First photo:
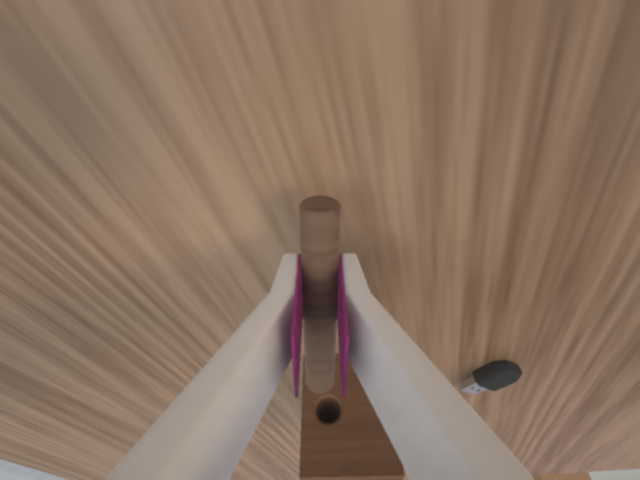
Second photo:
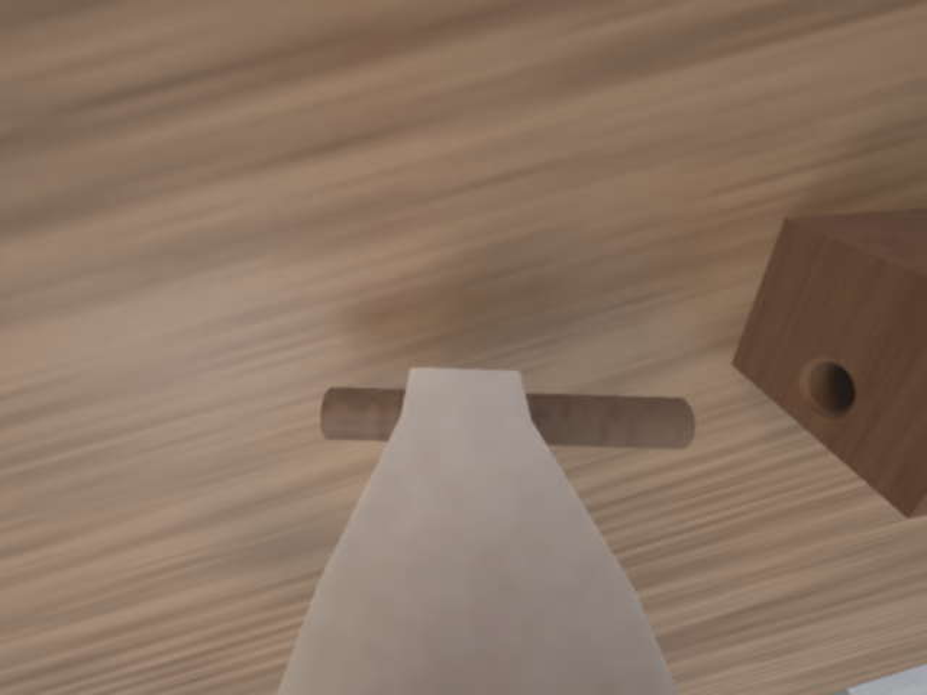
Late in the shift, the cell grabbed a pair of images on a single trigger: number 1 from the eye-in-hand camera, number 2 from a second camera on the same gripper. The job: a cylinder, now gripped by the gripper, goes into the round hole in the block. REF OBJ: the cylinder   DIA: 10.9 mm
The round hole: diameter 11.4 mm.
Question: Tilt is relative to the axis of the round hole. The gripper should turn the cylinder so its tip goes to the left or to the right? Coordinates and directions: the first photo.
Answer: So the tip goes to the right.
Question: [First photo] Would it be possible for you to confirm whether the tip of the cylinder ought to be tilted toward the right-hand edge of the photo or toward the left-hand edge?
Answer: It ought to be tilted toward the right-hand edge.
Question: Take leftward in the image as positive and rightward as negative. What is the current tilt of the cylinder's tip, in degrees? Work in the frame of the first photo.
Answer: 4°
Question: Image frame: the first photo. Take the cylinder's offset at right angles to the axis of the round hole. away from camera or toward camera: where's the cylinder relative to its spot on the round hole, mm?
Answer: toward camera, 2.7 mm
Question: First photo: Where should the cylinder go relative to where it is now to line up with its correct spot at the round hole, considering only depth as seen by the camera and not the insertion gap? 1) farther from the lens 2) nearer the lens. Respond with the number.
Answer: 1
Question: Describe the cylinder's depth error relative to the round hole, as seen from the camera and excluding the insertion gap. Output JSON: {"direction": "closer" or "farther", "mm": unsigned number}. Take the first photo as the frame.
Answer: {"direction": "closer", "mm": 2.7}
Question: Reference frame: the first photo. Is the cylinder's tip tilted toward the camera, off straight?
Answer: Yes.
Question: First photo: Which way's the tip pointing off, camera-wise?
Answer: Toward the camera.
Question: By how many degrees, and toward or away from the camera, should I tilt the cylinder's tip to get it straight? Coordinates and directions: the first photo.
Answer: 10 degrees, away from the camera.
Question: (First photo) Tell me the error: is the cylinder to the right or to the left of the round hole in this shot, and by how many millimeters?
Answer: To the left, 2.3 millimeters
